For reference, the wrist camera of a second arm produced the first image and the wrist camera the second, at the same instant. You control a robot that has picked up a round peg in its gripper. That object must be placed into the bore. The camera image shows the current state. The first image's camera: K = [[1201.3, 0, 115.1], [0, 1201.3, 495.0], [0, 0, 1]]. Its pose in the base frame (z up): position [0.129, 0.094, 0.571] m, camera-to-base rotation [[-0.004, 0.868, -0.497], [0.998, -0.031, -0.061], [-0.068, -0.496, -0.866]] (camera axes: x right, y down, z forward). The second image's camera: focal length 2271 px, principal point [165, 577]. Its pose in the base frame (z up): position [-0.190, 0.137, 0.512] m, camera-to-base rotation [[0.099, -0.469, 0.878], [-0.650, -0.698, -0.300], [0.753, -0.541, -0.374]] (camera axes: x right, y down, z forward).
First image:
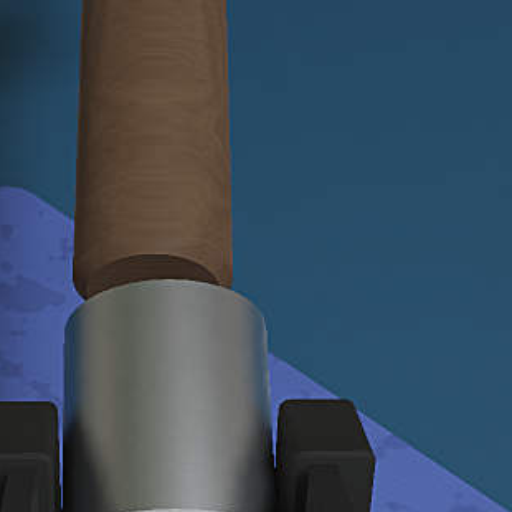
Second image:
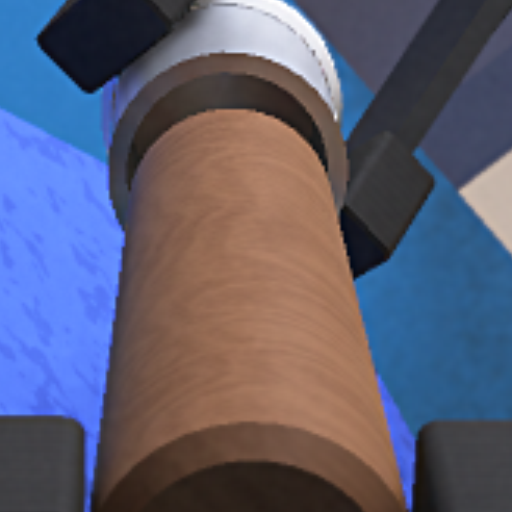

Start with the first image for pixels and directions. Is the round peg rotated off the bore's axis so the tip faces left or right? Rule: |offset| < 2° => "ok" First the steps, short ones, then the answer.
Tip at [152, 291]
30 mm back along its center line: [153, 102]
If it were straight, that would be at [148, 103]
The difference has a component of 4.5 px right
At about 7.31 px/mm, that's 4.5 / 7.31 = 0.6 mm
Its rear end leans asin(0.6 / 30) = 1° that way, so its tip points left
Final answer: ok
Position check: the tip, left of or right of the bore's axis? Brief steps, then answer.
Tip at [152, 291], bore at [164, 334]
Gap along the axis ≈ 6.9 mm
Pushed straight in, it lands at [153, 339]
Its miss has a component of 11.3 px left
Scale that way ≈ 8.02 px/mm
Offset = 11.3 / 8.02 = 1.4 mm
Final answer: Left
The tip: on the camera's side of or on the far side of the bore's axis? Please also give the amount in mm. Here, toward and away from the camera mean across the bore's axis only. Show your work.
The first image: tip at [152, 291], bore at [164, 334]
The second image: tip at [230, 207], bore at [227, 173]
Let g be the gap along the axis, d the offset away from the first image's camera, and s the offset to the right in the first image
s ≈ -1.4 mm
In the first image it looks 5.5 mm out along the axis: 0.87 g - 0.5 d = 5.5
In the second image it looks 0.0 mm across the axis (right is positive): -0.81 d - 0.58 s = 0.0
Solving: g = 6.9 mm, d = 1.0 mm
Final answer: 1.0 mm to the far side
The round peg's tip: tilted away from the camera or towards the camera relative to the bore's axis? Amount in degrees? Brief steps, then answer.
Tip at [152, 291]
30 mm back along its center line: [153, 102]
If it were straight, that would be at [148, 103]
The difference has a component of 0.4 px towards the camera
At about 4.99 px/mm, that's 0.4 / 4.99 = 0.1 mm
Its rear end leans asin(0.1 / 30) = 0° that way
Final answer: 0°
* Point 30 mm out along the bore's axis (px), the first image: [160, 138]
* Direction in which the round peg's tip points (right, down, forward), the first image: [-0.02, 0.93, -0.38]
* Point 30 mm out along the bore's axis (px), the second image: [234, 250]
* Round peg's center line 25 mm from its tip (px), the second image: [233, 270]
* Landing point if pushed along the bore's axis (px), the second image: [228, 190]
